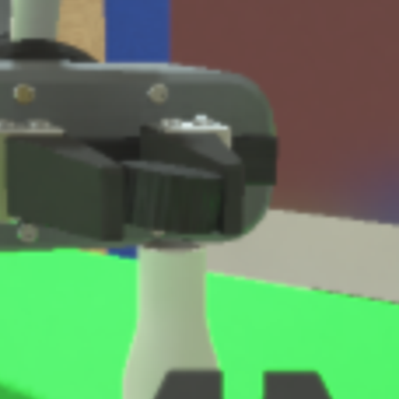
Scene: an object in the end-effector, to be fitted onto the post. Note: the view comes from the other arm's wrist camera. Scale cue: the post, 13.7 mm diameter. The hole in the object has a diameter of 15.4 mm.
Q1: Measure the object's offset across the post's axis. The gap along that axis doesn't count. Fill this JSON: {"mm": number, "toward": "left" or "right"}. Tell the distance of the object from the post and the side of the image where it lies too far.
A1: {"mm": 1.7, "toward": "left"}
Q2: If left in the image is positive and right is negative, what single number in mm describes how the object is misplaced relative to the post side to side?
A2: +1.7 mm
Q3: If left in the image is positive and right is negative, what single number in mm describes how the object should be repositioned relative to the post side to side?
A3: -1.7 mm
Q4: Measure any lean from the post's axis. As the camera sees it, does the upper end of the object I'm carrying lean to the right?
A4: Yes
